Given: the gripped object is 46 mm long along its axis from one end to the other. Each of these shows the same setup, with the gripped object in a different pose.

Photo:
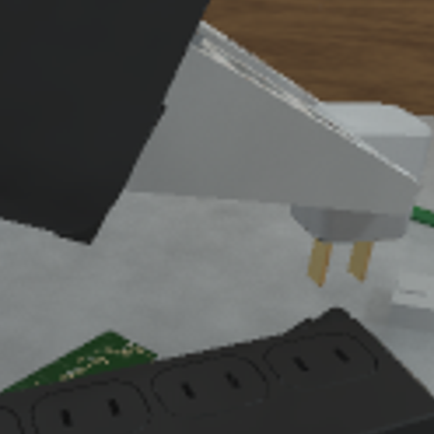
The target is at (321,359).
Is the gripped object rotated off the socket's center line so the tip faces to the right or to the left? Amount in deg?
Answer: left, 7 deg
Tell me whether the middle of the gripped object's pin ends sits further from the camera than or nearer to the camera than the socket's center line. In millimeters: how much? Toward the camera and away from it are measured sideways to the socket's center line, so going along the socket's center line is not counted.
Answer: nearer, 0.6 mm
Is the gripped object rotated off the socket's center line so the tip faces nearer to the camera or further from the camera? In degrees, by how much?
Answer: nearer, 1 deg
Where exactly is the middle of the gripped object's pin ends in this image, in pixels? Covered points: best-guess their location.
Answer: (335,279)
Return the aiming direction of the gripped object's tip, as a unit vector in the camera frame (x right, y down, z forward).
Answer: [-0.19, 0.85, 0.50]

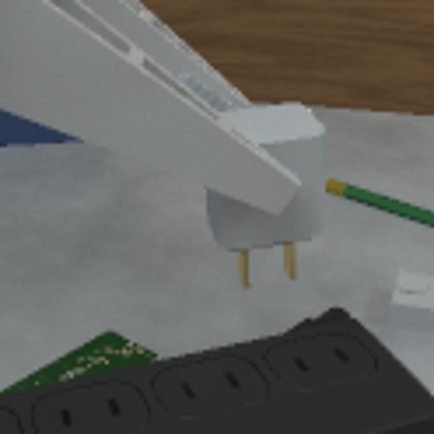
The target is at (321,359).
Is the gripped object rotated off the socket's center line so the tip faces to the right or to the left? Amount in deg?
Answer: right, 3 deg
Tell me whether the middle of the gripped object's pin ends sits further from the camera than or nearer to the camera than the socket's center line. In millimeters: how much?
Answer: further, 1.6 mm
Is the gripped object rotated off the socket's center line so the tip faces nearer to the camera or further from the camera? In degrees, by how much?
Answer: further, 5 deg
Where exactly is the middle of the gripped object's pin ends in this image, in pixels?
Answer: (266,279)
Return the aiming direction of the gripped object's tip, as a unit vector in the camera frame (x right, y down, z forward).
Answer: [-0.01, 0.80, 0.59]

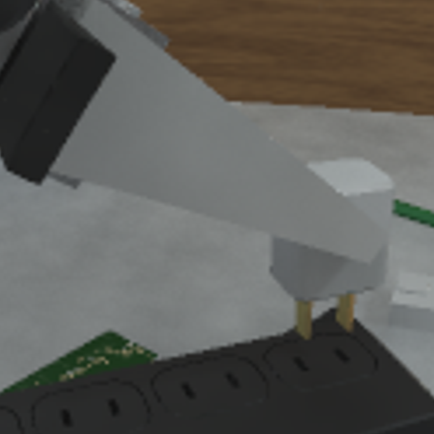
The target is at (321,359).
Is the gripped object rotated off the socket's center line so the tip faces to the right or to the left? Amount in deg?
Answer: 0 deg
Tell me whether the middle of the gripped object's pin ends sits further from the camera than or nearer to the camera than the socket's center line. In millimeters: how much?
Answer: 0.0 mm
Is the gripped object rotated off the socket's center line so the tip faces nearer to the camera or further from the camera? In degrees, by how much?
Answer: 0 deg
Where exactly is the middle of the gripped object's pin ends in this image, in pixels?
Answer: (323,330)
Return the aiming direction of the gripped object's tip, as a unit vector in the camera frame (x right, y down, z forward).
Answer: [-0.07, 0.85, 0.52]

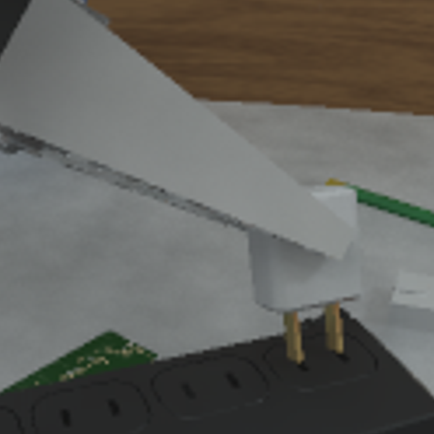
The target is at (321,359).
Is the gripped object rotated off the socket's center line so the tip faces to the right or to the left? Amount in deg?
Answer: right, 10 deg
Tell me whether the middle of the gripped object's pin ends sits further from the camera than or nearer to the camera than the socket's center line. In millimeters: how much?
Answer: nearer, 0.2 mm
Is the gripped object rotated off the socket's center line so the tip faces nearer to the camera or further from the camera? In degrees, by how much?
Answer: nearer, 17 deg
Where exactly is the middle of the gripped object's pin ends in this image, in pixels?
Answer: (315,355)
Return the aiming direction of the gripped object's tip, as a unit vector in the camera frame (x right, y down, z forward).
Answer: [0.09, 0.97, 0.24]

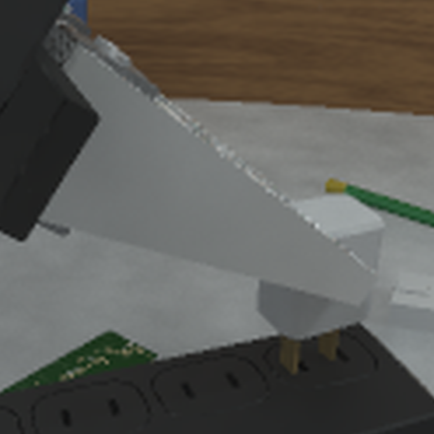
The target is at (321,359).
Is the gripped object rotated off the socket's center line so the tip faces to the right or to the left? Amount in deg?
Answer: left, 3 deg
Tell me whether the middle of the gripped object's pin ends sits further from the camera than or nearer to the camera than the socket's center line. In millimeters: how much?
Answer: nearer, 2.1 mm
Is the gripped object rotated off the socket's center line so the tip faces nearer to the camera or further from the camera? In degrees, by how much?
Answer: further, 2 deg
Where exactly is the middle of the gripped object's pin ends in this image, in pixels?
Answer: (307,361)
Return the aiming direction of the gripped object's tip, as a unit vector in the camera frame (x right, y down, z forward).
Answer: [-0.11, 0.84, 0.54]

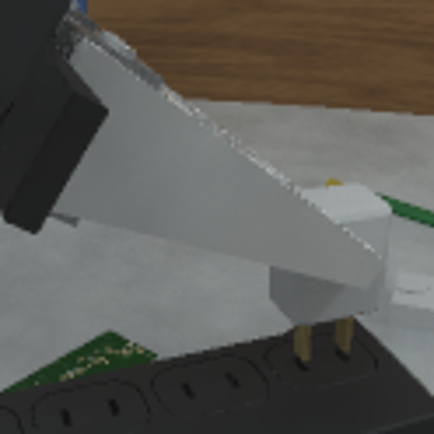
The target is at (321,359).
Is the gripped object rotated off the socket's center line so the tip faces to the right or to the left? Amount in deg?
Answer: 0 deg
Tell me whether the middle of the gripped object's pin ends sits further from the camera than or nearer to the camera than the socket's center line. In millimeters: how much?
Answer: 0.0 mm
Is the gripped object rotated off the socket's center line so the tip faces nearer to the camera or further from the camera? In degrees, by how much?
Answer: 0 deg
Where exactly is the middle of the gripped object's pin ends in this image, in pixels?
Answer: (321,351)
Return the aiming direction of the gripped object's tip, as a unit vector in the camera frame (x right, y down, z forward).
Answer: [-0.07, 0.85, 0.52]
